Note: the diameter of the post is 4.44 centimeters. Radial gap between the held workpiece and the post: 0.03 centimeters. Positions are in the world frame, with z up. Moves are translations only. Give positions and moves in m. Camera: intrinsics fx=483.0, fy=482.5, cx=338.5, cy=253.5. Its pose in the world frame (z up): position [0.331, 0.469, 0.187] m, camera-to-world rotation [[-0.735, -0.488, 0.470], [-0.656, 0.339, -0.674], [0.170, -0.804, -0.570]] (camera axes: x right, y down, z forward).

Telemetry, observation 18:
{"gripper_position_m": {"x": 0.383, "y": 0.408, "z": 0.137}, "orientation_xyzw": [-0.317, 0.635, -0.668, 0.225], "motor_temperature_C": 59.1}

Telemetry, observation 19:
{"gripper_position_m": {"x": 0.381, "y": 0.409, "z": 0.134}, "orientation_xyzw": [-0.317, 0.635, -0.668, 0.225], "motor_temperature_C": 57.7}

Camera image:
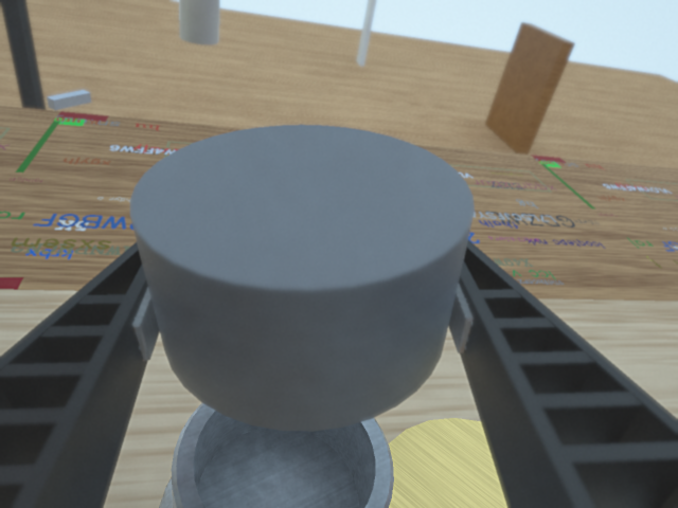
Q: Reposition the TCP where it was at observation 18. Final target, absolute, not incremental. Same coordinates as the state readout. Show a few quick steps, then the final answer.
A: Now at {"x": 0.381, "y": 0.409, "z": 0.134}
Move by {"x": 0.002, "y": -0.001, "z": 0.003}
x: 0.381 + 0.002 = 0.383
y: 0.409 - 0.001 = 0.408
z: 0.134 + 0.003 = 0.137
Answer: {"x": 0.383, "y": 0.408, "z": 0.137}

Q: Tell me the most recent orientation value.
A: [-0.317, 0.635, -0.668, 0.225]
